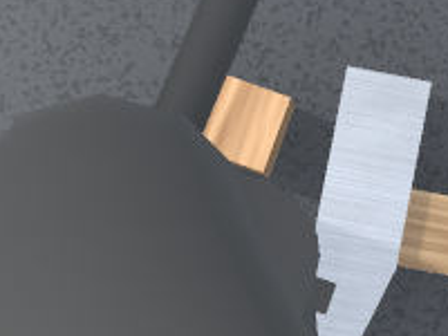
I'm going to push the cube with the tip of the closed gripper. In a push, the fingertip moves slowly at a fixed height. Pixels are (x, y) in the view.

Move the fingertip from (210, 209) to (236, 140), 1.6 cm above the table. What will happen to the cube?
It slides along with almost no turn.

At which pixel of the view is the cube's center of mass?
(243, 125)
